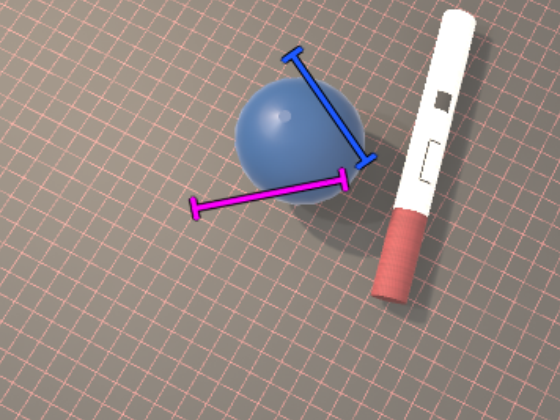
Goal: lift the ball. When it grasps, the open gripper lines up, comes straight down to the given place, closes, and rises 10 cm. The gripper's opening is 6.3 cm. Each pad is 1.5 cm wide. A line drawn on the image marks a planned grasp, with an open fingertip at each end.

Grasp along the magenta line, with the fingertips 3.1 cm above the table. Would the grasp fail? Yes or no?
Yes
